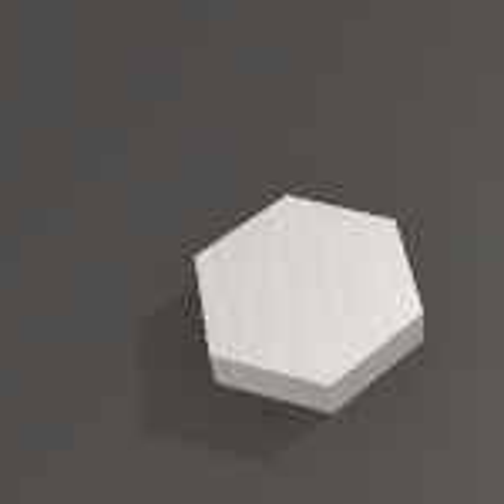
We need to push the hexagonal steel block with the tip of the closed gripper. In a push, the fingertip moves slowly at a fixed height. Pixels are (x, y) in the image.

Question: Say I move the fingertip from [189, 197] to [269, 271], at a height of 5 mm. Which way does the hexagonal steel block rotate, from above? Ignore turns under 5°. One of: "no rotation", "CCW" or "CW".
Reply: no rotation
